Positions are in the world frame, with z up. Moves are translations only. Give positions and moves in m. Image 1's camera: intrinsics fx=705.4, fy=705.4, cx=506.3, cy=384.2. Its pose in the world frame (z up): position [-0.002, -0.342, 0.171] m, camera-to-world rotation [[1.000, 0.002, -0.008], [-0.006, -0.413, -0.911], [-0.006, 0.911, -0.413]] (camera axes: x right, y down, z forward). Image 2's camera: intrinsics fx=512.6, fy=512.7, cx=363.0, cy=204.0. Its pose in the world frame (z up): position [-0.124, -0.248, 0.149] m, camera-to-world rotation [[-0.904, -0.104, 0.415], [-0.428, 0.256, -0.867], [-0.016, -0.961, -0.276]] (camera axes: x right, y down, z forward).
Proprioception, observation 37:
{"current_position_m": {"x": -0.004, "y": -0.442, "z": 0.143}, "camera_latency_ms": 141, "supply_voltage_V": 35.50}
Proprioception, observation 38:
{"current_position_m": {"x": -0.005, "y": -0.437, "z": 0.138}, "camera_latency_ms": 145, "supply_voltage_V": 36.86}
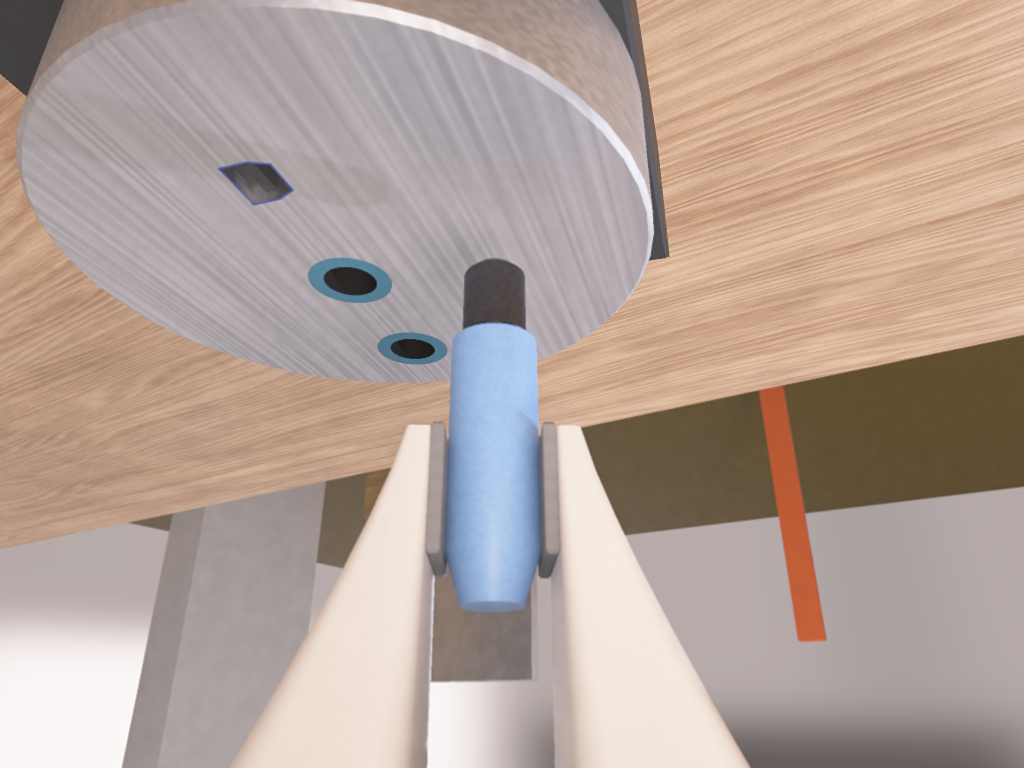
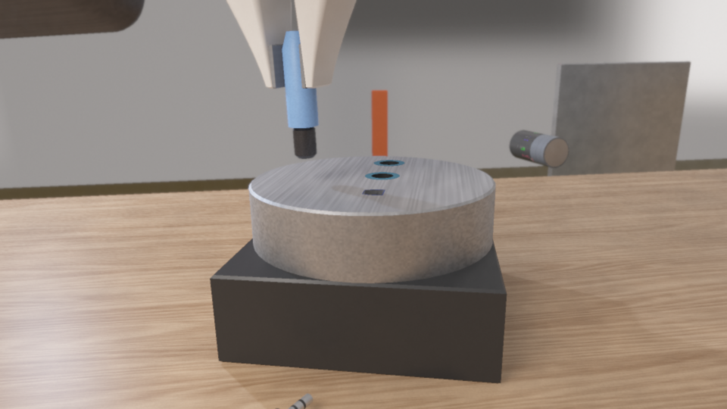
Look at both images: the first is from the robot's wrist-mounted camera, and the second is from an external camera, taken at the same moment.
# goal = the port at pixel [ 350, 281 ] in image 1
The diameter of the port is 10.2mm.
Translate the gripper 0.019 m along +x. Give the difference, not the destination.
{"x": 0.019, "y": 0.000, "z": 0.000}
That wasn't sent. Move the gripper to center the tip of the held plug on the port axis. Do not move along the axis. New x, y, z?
{"x": -0.033, "y": -0.456, "z": 0.138}
